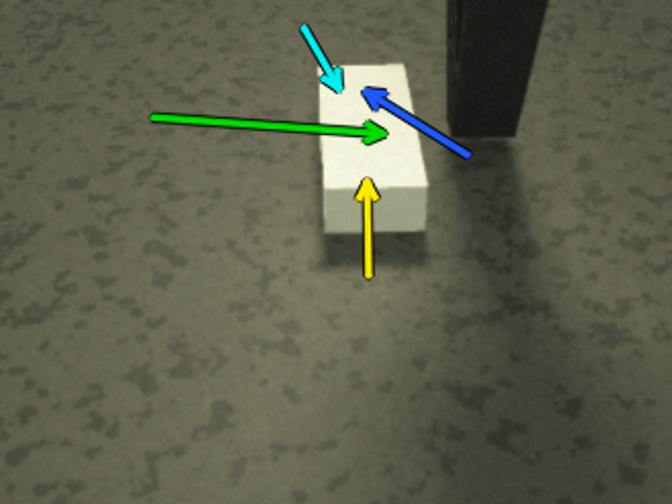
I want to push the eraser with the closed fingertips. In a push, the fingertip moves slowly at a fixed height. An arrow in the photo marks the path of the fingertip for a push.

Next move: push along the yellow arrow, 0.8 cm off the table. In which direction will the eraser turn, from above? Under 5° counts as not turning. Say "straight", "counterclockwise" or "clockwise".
straight

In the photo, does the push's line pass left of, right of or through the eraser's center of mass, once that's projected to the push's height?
Through it

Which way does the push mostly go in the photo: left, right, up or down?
up

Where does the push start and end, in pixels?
From (368, 275) to (367, 181)
